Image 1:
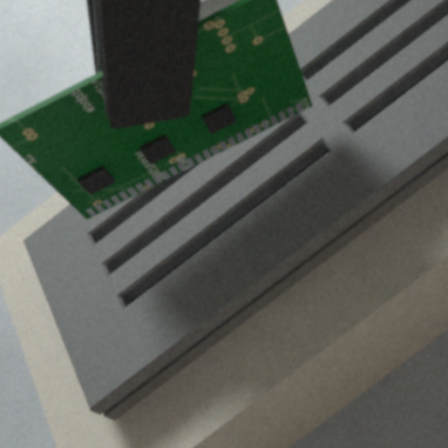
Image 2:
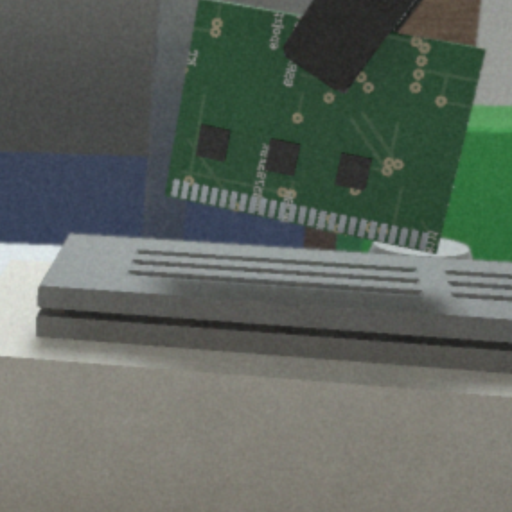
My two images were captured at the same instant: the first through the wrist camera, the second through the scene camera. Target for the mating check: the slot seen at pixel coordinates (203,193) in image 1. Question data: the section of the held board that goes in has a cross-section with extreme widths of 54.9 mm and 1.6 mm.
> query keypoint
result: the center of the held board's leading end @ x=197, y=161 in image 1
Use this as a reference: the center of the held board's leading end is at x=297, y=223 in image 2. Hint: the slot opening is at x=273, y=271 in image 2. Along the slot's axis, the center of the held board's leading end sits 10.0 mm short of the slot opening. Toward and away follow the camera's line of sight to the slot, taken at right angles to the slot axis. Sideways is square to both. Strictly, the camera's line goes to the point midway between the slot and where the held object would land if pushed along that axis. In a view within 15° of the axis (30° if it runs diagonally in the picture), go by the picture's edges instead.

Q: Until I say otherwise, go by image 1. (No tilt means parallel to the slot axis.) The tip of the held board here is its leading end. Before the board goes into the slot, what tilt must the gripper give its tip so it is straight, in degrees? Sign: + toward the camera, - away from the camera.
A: +7°

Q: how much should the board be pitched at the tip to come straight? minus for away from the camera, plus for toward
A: +7°

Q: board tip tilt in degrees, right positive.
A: -5

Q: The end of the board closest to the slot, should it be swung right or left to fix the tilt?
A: It should be swung right.

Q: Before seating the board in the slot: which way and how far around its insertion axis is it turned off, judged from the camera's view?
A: clockwise 9°

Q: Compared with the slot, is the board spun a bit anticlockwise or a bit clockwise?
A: clockwise

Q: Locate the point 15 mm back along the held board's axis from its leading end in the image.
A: x=176, y=128

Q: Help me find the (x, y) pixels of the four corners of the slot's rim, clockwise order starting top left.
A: x=104, y=264, x=299, y=113, x=306, y=121, x=108, y=273

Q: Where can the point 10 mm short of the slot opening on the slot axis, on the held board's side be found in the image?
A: x=184, y=174

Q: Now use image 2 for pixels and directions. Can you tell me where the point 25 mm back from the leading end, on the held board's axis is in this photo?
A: x=322, y=103

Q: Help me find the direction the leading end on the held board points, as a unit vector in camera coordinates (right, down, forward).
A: [-0.10, 0.91, 0.41]

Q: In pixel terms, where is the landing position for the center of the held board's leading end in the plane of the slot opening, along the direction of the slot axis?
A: x=293, y=271

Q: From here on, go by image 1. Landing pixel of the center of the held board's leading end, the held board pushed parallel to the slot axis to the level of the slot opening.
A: x=216, y=180

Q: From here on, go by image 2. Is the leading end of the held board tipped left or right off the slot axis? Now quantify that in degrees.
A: left, 6°

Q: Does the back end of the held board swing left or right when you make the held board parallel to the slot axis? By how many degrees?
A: left, 6°
